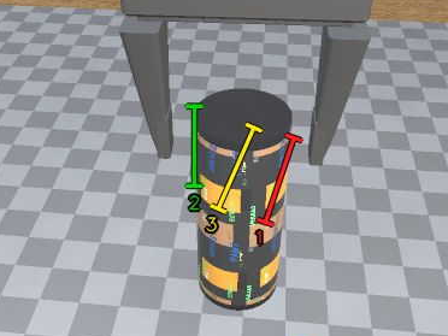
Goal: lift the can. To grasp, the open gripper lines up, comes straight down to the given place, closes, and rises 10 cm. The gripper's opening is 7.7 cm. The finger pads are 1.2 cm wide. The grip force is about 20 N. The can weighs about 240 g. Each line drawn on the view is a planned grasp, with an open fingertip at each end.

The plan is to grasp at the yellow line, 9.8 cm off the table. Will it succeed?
Yes.
